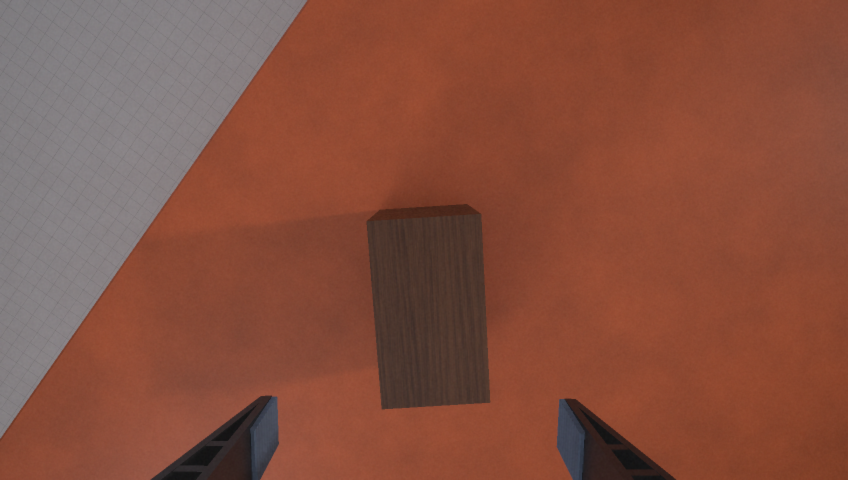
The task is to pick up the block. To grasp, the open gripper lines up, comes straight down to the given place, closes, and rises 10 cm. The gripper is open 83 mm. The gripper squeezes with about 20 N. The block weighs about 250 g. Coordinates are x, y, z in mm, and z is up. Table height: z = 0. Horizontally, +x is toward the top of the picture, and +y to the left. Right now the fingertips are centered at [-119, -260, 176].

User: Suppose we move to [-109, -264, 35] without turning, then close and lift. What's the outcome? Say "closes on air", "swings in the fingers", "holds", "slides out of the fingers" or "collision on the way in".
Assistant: holds

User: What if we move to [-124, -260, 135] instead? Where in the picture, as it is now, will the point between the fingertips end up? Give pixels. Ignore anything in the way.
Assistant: [419, 379]

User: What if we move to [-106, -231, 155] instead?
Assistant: [330, 354]

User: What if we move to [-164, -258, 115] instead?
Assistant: [413, 447]

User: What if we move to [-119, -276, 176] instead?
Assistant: [469, 421]

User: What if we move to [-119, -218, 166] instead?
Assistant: [284, 405]
